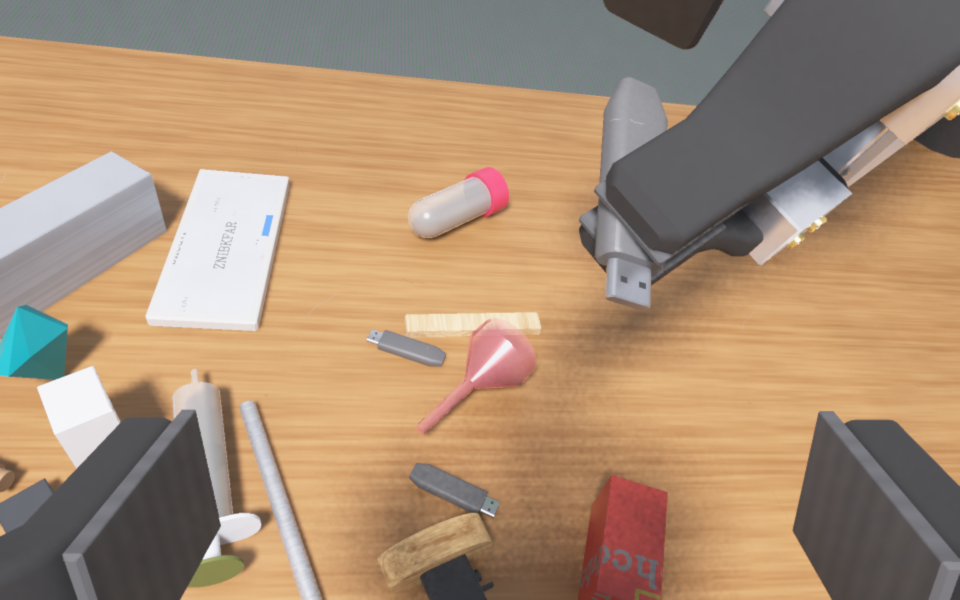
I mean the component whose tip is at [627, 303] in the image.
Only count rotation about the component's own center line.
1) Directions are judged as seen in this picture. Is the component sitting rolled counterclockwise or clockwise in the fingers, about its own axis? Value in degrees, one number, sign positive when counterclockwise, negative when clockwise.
-19
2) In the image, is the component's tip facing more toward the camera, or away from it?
toward
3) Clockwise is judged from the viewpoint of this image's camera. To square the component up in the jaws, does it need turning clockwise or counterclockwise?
counterclockwise
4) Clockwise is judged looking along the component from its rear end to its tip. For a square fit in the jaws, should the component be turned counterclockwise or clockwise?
clockwise
